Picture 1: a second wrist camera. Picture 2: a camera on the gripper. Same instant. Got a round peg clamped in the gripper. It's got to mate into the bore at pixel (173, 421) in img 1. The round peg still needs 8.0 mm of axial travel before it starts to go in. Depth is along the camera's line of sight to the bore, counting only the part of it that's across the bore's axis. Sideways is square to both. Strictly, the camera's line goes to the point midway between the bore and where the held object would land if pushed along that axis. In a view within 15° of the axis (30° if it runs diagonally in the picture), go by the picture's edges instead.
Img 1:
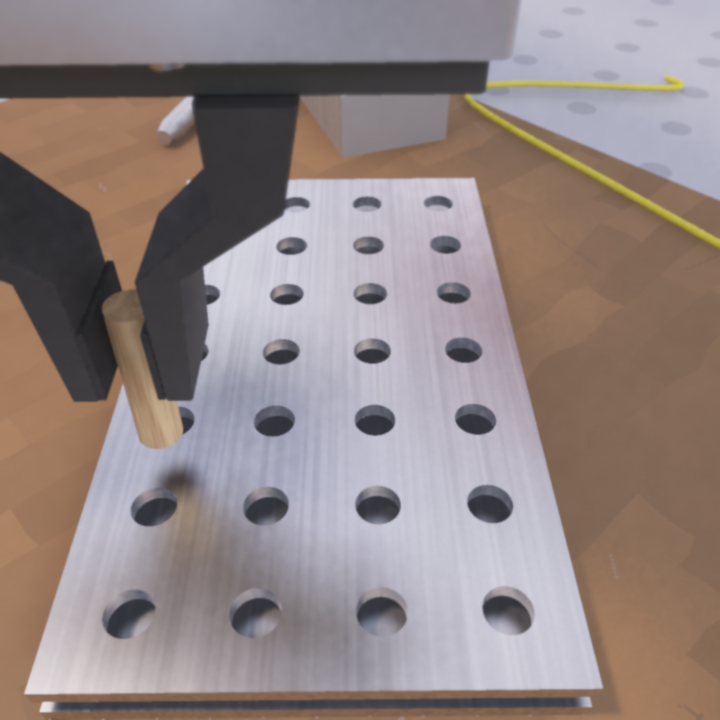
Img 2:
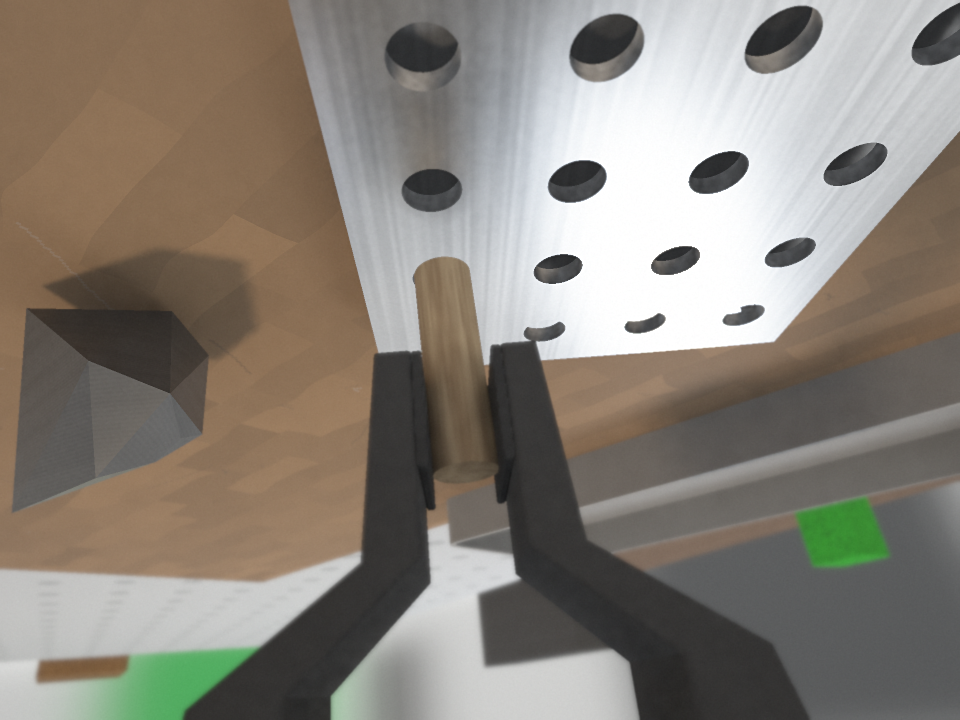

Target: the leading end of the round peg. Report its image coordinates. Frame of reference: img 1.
(160, 432)
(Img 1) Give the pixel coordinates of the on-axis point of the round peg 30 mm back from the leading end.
(131, 314)
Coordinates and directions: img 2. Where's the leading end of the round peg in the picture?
(442, 274)
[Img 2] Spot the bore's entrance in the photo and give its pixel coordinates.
(432, 191)
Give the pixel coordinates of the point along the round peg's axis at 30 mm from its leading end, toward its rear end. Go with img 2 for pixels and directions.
(465, 458)
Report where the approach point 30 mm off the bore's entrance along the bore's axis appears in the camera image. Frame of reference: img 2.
(447, 373)
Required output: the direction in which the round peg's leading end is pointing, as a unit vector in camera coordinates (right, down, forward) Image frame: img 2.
[-0.13, -0.87, 0.48]
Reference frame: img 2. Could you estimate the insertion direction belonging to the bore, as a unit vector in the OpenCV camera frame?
[-0.10, -0.88, 0.47]
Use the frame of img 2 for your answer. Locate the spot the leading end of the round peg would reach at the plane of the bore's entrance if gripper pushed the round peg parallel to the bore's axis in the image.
(438, 233)
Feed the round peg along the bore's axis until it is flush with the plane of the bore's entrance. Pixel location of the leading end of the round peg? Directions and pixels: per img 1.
(168, 457)
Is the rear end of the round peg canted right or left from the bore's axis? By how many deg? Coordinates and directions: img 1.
right, 2 degrees
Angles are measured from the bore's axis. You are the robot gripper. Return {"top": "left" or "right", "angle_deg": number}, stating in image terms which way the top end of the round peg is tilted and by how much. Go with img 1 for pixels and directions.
{"top": "right", "angle_deg": 2}
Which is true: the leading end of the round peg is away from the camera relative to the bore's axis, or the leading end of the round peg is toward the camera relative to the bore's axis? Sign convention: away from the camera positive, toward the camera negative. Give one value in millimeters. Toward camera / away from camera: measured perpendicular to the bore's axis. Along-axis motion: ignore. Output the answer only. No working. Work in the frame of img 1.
-9.1
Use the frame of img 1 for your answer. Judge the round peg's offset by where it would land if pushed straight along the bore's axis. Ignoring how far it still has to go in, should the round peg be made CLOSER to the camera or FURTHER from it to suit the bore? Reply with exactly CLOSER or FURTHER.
FURTHER
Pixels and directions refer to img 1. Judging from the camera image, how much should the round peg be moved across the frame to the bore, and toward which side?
3.1 mm toward the right
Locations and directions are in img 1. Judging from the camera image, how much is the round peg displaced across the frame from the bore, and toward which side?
3.1 mm toward the left
